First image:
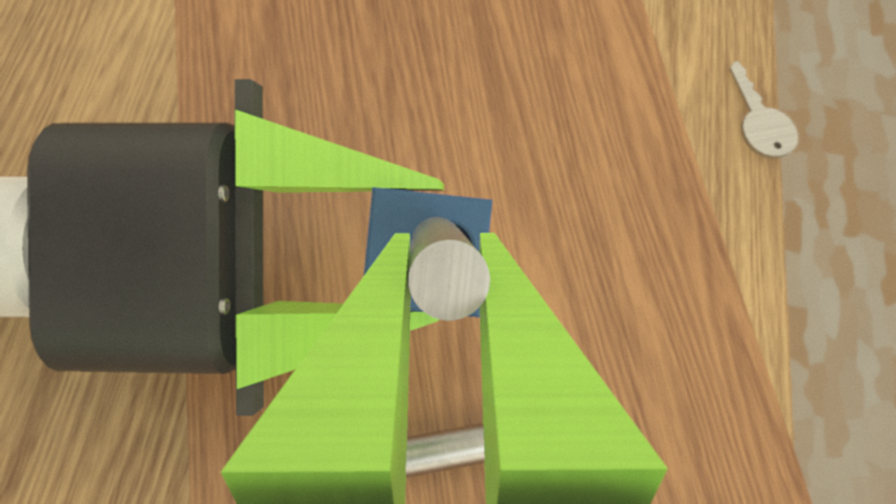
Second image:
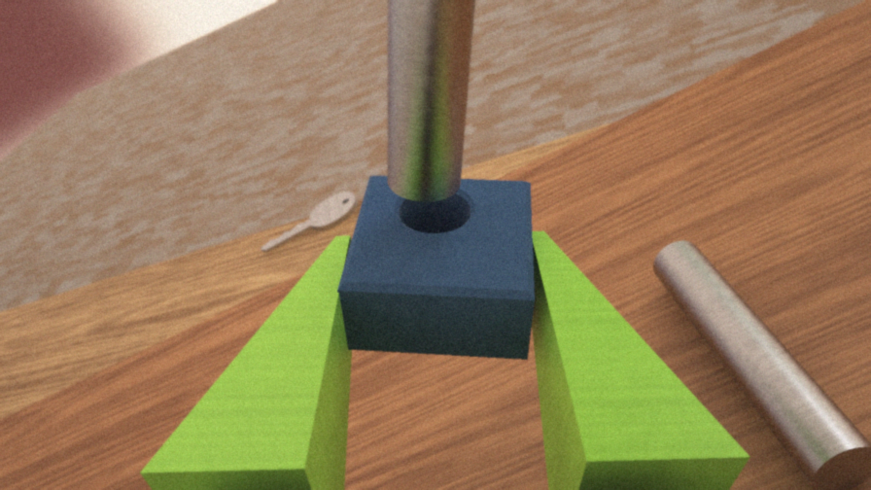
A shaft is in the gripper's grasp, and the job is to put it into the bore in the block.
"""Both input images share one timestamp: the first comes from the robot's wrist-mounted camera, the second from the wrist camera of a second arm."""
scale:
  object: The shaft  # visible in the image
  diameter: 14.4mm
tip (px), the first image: x=436, y=241
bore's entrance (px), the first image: x=447, y=247
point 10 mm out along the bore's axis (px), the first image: x=447, y=248
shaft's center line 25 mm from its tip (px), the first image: x=439, y=250
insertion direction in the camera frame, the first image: [-0.02, -0.04, 1.00]
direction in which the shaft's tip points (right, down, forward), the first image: [-0.06, -0.10, 0.99]
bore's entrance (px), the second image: x=434, y=207
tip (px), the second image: x=424, y=181
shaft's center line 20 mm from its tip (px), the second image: x=427, y=86
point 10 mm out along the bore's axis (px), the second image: x=433, y=167
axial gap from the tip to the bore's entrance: 9 mm
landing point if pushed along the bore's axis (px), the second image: x=425, y=217
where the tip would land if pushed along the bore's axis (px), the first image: x=437, y=241

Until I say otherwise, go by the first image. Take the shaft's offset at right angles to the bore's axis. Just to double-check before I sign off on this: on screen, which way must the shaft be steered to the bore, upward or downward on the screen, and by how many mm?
Downward, 2 mm

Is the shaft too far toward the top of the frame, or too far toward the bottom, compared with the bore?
Too far toward the top

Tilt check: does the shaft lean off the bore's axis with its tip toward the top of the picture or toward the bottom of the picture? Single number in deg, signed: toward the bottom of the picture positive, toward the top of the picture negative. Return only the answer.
-4

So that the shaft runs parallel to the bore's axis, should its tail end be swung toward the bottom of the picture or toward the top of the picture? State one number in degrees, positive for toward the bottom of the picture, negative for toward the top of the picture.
-4

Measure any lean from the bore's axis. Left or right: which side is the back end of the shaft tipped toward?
Right

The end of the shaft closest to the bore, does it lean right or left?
It leans left.

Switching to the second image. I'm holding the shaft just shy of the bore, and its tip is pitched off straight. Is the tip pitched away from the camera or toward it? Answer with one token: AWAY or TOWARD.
TOWARD

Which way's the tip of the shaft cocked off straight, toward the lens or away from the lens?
Toward
